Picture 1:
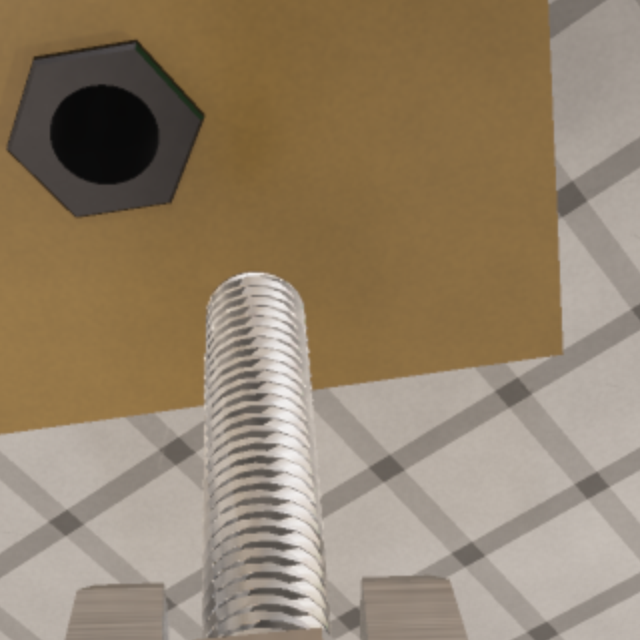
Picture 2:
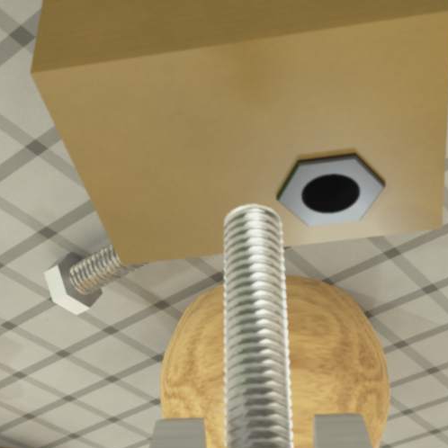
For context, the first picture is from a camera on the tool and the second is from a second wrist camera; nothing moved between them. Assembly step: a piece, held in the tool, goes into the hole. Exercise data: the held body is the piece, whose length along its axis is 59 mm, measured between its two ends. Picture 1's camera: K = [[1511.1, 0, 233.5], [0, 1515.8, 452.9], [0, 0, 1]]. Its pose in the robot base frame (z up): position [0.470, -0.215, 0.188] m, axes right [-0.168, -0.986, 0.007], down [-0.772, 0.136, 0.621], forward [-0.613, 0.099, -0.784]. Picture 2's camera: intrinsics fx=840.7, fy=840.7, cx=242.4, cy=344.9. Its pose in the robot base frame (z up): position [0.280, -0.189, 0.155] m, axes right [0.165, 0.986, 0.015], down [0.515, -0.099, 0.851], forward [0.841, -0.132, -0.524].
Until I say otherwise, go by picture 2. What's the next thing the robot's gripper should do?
Move the piece 14.1 mm right and 12.5 mm to the far side. Then slide it straight in.
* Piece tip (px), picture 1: x=255, y=311
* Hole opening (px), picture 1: x=104, y=135
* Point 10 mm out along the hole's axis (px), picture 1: x=98, y=182
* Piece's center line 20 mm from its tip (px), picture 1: x=259, y=435
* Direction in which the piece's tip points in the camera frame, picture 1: [-0.01, -0.62, 0.78]
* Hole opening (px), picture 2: x=330, y=194
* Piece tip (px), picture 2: x=253, y=221
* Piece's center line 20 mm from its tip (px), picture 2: x=255, y=320
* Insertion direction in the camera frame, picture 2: [-0.02, -0.85, 0.52]
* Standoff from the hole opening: 15.8 mm
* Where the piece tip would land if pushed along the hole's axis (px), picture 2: x=251, y=152
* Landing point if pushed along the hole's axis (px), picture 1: x=252, y=230

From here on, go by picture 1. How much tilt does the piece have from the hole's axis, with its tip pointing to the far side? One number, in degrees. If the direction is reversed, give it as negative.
0
